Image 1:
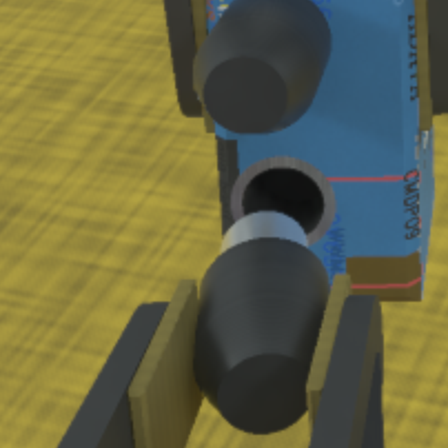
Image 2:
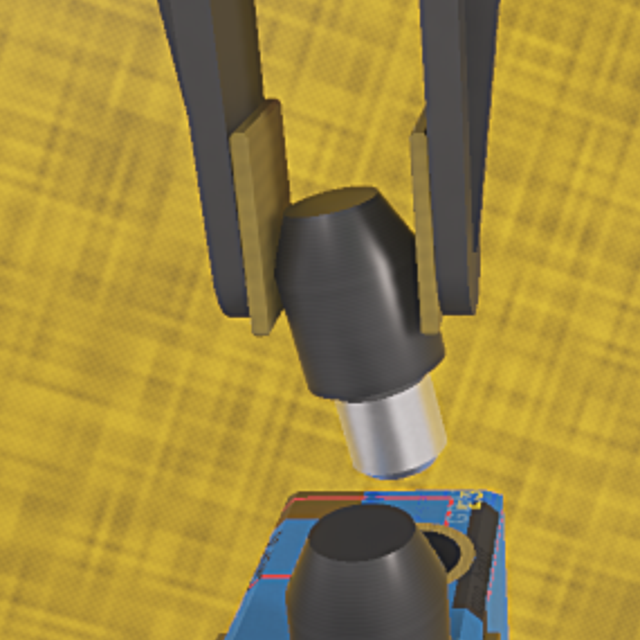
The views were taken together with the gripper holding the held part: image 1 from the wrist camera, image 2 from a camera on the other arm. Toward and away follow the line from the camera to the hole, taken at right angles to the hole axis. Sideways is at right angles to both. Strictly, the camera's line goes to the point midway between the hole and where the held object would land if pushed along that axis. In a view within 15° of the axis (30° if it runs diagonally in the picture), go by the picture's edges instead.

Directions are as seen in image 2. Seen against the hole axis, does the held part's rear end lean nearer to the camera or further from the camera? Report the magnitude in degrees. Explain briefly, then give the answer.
If it were straight, the held part would be seen about 60° from end-on
It's seen about 65° from end-on
Its rear end leans 65 - 60 = 5° further from the camera, so its tip points nearer to the camera
=> 5 degrees further
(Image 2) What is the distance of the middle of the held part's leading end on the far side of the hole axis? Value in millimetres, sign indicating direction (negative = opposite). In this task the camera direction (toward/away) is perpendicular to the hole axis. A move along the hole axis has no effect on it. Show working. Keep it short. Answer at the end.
Image 2: tip at (403, 463), hole at (412, 557)
Image 1: tip at (264, 242), hole at (283, 204)
Let g be the gap along the axis, d the offset away from image 2's camera, and s the offset to the right in image 2
s ≈ -0.3 mm
In image 2 it looks 12.2 mm out along the axis: 0.83 g + 0.56 d = 12.2
In image 1 it looks -0.7 mm across the axis (right is positive): 0.53 d - 0.85 s = -0.7
Solving: g = 15.9 mm, d = -1.8 mm
=> -1.8
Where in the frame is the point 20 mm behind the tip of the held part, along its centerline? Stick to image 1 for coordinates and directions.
(265, 318)
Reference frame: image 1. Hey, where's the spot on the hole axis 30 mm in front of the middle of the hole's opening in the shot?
(246, 304)
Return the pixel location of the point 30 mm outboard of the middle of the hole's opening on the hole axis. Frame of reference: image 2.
(398, 359)
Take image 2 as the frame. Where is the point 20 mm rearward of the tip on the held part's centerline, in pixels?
(365, 324)
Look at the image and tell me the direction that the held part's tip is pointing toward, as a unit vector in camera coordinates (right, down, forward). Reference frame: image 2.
[0.18, 0.92, 0.34]
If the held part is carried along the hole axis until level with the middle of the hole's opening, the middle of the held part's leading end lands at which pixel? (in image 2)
(411, 564)
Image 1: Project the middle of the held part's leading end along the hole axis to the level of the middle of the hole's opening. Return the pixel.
(282, 194)
